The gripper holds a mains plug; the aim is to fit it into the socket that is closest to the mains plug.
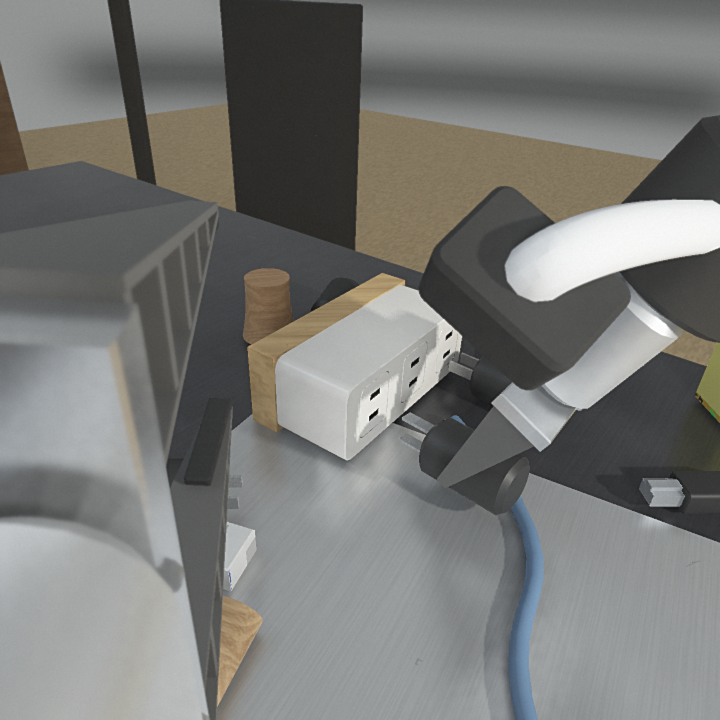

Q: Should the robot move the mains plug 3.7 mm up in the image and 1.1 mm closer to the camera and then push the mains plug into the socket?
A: Not yet. Tilt the mains plug's tail end 4° up in the image and 4° farther from the camera, pivoting on its tip. Turn it 3° counterclockwise, as seen from its tail end. Then make that move, and slide it straight in.

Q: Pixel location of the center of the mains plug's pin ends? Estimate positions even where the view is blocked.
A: [404, 426]

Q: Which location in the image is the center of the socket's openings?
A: [374, 404]

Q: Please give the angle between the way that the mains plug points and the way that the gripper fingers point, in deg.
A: 62°

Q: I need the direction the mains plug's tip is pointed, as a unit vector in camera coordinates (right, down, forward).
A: [-0.75, -0.38, 0.55]

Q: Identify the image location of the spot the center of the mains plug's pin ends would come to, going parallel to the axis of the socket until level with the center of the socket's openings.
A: [372, 411]
